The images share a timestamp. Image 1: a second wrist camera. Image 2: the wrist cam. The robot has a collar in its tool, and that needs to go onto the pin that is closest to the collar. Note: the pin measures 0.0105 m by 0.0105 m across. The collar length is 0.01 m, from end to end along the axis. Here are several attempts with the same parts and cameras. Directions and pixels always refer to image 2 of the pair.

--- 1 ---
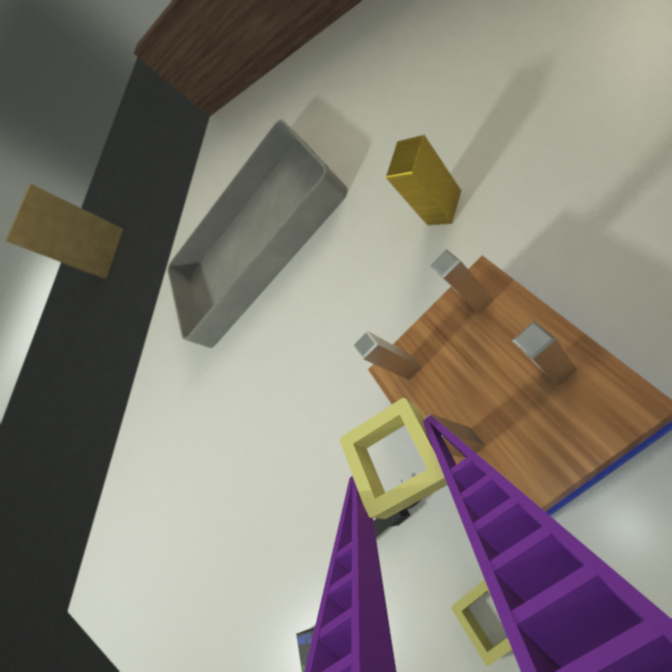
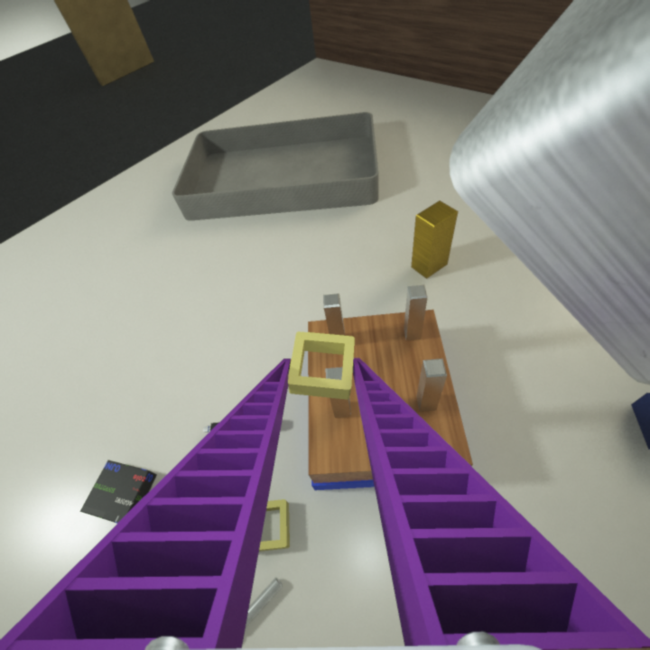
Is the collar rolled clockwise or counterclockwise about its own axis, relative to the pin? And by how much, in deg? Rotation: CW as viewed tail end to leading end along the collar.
Clockwise, 7°

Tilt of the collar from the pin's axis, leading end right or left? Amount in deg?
Left, 8°

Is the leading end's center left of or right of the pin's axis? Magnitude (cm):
Left, 0.6 cm

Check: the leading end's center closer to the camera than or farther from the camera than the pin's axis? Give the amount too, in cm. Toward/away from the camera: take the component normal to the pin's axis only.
Closer, 1.3 cm

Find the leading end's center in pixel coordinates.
[322, 370]

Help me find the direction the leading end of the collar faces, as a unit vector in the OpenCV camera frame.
[-0.01, 0.58, 0.81]

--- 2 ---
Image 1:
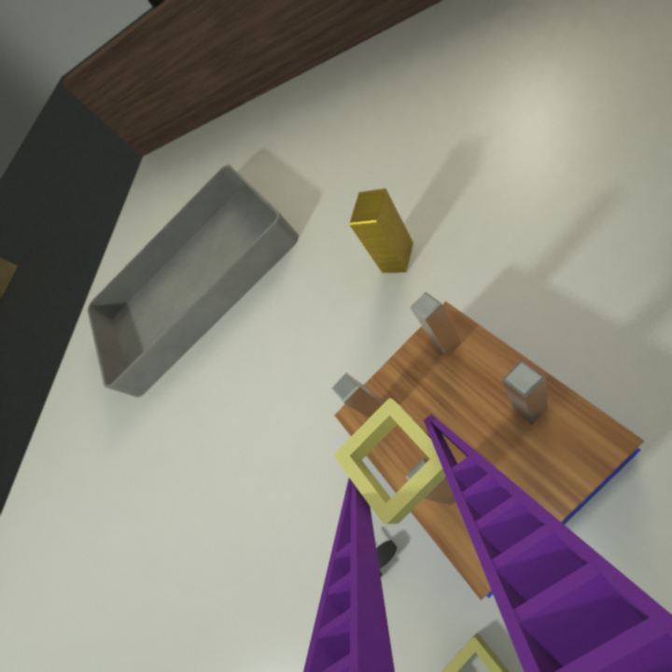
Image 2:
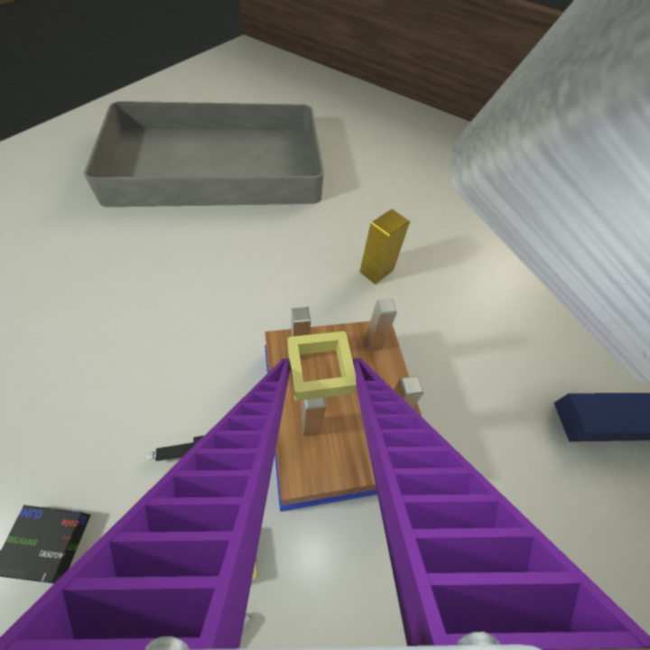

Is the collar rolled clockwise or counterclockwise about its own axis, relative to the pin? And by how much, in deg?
0°

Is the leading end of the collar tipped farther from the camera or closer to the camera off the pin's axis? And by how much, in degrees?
0°

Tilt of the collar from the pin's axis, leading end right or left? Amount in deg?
0°

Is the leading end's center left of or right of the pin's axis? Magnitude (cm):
Right, 0.1 cm

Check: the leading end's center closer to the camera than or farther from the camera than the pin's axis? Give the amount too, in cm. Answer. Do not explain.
Farther, 0.2 cm

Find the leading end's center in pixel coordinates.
[320, 370]

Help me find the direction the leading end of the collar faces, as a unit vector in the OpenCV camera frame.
[-0.07, 0.55, 0.83]

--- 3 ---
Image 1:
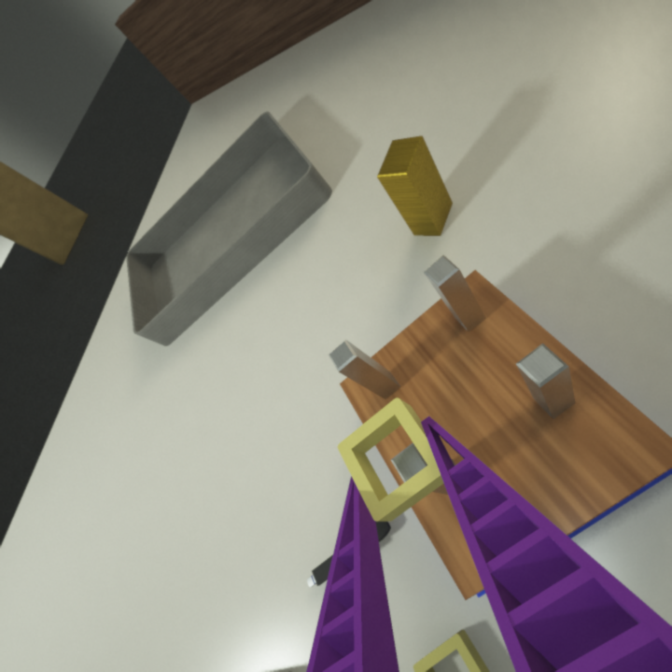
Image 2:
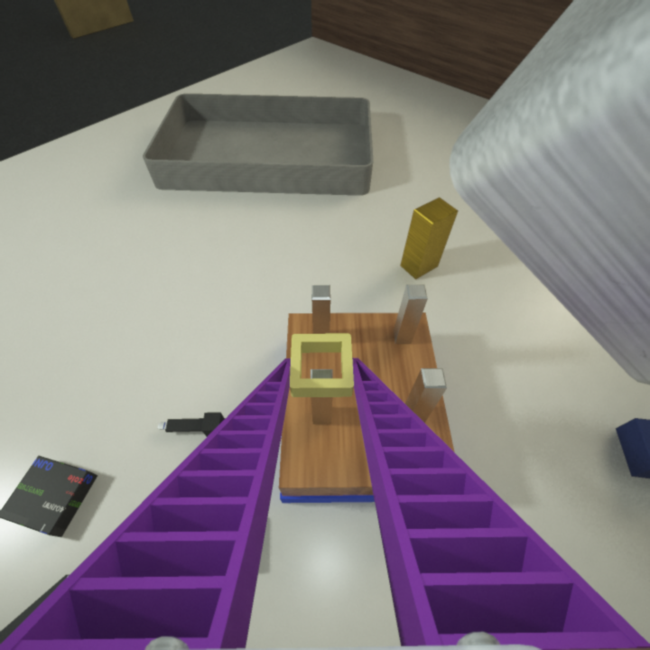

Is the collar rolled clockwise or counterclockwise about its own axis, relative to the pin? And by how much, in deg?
0°

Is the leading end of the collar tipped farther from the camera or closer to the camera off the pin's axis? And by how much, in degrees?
0°

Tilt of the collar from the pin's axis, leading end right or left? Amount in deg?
0°

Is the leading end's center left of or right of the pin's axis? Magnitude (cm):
0.0 cm

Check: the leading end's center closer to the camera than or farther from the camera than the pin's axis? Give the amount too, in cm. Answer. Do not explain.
0.0 cm

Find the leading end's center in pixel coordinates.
[321, 370]

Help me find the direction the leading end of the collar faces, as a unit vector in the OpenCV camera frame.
[0.00, 0.57, 0.82]
